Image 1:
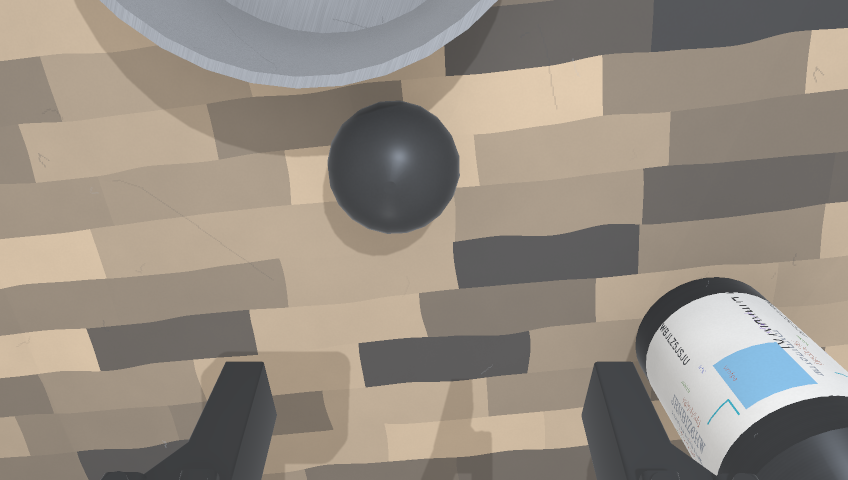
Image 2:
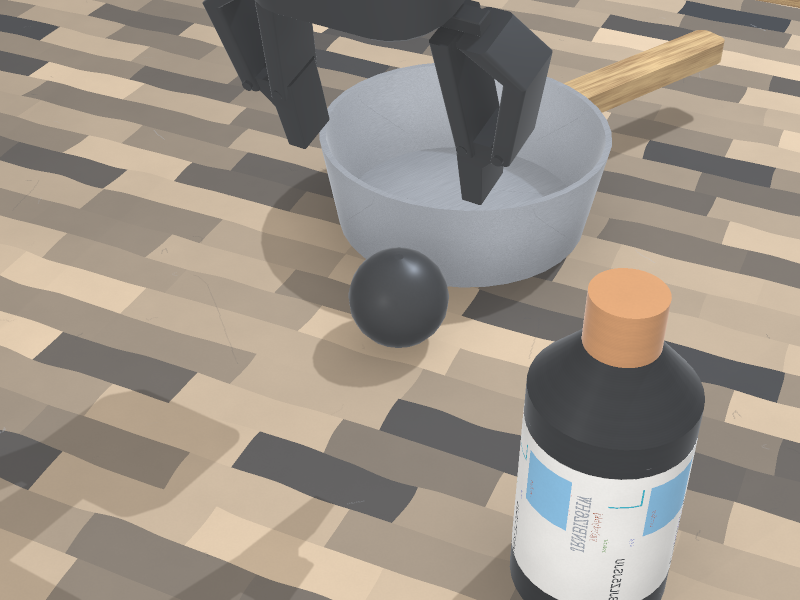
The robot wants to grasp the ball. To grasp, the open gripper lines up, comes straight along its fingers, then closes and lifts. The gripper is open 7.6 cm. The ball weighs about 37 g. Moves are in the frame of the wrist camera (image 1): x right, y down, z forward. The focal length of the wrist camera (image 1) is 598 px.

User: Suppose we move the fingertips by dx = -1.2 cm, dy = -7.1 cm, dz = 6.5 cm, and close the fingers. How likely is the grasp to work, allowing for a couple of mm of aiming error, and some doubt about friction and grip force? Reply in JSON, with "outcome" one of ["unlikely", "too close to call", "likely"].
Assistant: {"outcome": "too close to call"}

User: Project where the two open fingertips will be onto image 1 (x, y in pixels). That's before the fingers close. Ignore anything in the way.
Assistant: (285, 140) and (502, 140)
